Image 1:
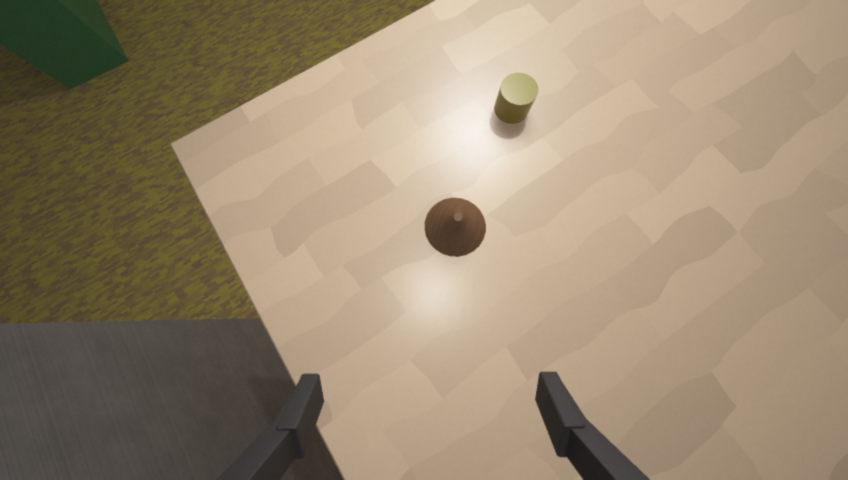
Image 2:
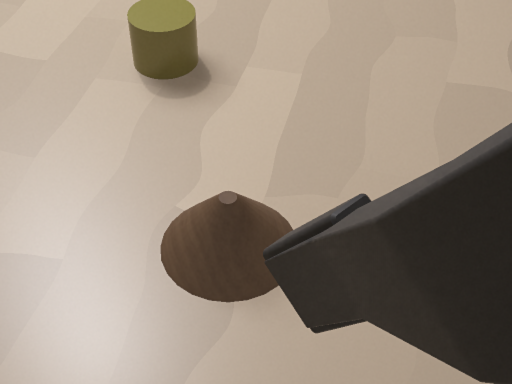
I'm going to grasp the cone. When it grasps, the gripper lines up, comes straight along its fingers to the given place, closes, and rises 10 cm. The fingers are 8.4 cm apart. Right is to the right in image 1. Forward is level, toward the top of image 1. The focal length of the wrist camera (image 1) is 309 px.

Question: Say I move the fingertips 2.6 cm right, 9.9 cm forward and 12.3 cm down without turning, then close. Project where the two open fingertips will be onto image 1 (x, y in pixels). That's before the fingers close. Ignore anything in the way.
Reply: (409, 228) and (507, 227)

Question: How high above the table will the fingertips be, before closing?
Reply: 1.2 cm

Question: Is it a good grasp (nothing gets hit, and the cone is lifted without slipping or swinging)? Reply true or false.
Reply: false

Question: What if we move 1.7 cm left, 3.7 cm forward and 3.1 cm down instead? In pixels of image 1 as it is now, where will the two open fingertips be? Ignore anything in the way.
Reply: (314, 296) and (476, 294)

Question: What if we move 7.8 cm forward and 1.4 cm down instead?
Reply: (343, 211) and (513, 209)
